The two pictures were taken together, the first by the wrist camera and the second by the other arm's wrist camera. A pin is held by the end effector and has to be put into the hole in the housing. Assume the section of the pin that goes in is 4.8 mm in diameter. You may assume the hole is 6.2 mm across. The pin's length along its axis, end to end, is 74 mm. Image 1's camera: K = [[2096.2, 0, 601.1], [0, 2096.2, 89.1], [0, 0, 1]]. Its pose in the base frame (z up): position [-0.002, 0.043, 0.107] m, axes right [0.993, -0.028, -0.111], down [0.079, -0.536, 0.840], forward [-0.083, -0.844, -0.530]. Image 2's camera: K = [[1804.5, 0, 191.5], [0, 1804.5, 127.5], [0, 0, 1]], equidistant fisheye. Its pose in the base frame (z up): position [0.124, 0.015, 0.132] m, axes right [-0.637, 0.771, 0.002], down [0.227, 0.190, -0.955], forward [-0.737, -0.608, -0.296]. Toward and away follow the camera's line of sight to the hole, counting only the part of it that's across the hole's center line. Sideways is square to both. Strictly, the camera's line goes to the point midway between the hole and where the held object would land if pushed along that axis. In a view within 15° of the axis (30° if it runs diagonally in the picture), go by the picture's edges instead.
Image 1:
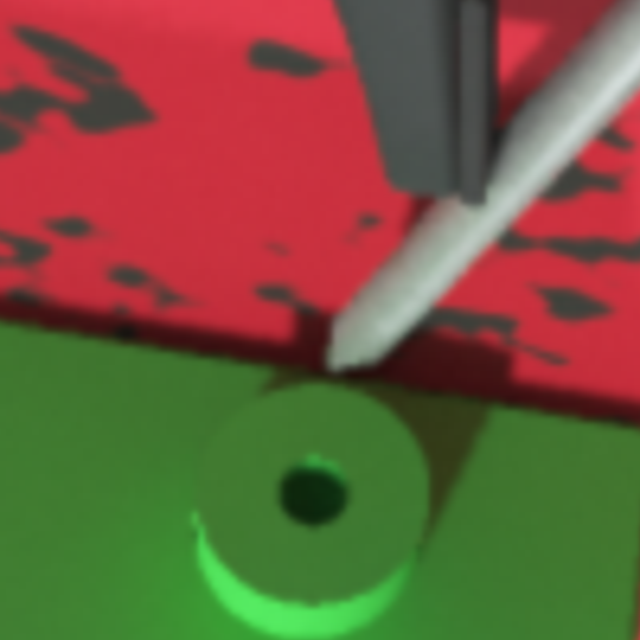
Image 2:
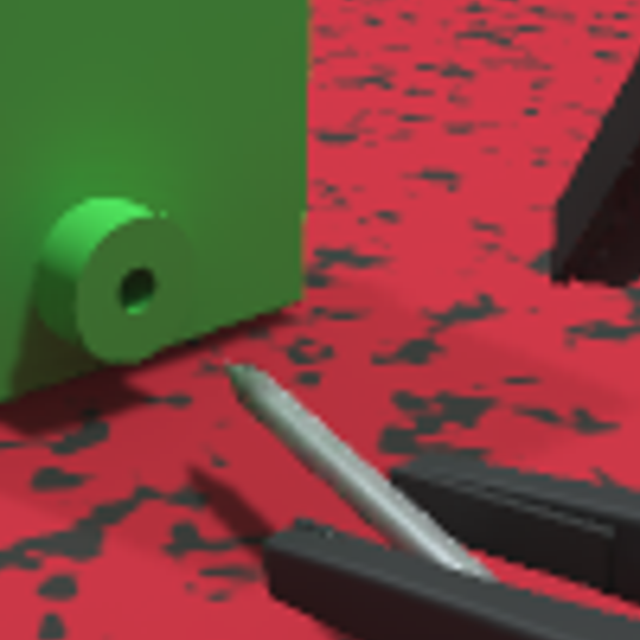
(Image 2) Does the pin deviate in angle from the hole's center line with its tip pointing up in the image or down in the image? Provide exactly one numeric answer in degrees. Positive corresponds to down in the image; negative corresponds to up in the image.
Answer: -9
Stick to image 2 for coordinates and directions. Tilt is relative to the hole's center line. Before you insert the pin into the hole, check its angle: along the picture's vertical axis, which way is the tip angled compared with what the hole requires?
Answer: Up
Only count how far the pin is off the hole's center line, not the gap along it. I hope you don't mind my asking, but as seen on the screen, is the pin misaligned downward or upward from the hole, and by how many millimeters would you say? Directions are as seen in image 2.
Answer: Downward, 3.7 mm
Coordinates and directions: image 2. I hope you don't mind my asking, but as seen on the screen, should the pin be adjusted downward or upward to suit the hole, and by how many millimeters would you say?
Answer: Upward, 3.7 mm
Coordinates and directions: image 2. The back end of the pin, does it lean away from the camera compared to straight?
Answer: No
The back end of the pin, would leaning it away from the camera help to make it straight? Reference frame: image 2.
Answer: Yes
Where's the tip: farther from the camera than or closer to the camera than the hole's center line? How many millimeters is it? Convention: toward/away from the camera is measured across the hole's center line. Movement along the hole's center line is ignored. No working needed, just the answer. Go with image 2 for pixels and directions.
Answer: 2.4 mm farther
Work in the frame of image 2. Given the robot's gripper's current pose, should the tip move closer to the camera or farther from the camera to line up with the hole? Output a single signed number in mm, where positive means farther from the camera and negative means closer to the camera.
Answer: -2.4
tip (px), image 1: [333, 363]
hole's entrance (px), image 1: [314, 492]
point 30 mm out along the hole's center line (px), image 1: [328, 351]
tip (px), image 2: [227, 365]
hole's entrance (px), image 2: [137, 289]
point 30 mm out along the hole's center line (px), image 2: [294, 363]
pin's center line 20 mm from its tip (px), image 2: [300, 432]
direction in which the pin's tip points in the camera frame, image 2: [-0.40, -0.28, 0.87]
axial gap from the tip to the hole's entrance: 18.0 mm
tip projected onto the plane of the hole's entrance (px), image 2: [137, 320]
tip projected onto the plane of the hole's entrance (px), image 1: [324, 446]
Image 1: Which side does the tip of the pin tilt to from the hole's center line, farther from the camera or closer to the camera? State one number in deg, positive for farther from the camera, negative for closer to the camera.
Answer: 1
